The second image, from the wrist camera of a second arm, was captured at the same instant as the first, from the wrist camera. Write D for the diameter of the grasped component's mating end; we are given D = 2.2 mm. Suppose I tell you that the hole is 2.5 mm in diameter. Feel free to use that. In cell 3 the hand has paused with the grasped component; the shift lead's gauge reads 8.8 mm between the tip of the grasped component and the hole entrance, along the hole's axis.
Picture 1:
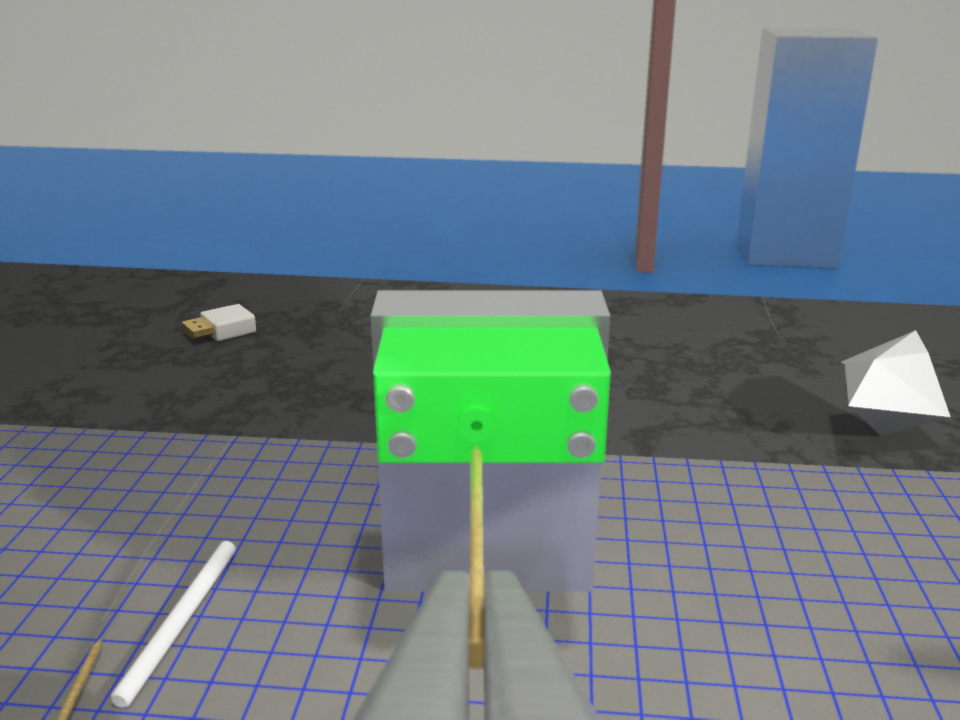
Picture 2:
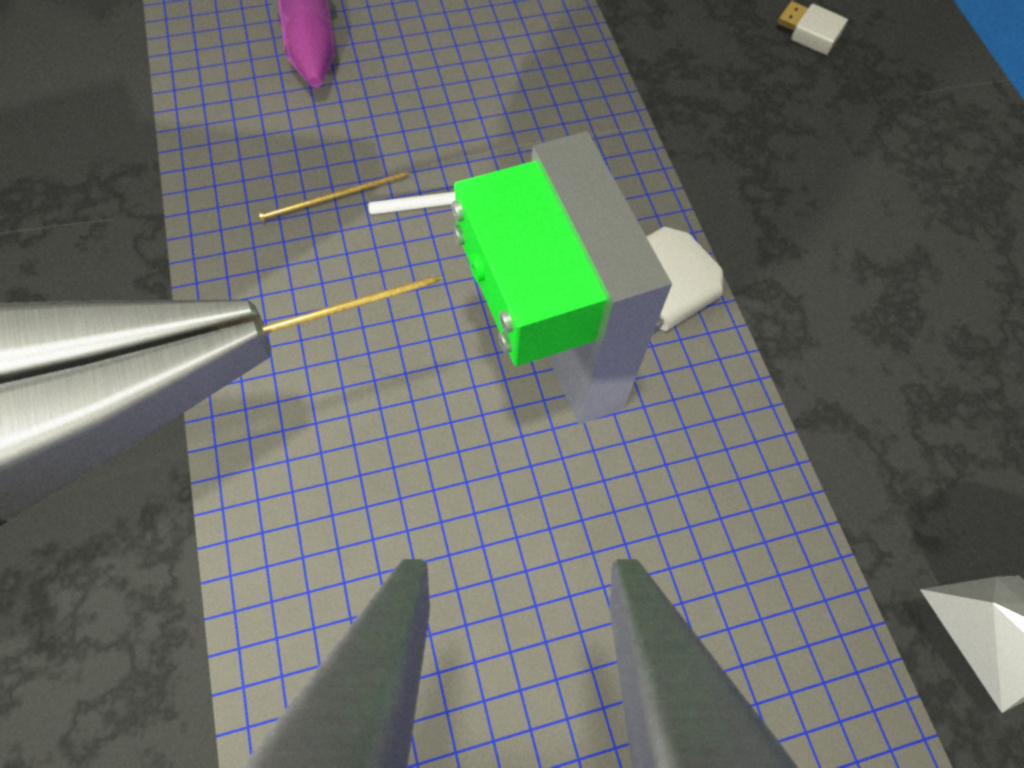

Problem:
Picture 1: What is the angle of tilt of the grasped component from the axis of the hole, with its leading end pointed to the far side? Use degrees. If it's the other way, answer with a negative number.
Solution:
0.2
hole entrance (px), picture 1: (476, 425)
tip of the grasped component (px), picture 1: (476, 446)
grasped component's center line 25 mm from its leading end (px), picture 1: (476, 516)
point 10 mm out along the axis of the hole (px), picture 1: (476, 449)
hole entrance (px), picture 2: (473, 268)
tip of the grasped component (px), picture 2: (443, 277)
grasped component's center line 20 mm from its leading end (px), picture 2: (373, 297)
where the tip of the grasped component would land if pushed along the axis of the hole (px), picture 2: (473, 268)
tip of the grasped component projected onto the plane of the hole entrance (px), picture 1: (476, 425)
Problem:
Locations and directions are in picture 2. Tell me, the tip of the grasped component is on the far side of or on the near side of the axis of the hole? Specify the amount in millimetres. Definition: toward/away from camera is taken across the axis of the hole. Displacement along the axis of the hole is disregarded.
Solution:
0.0 mm
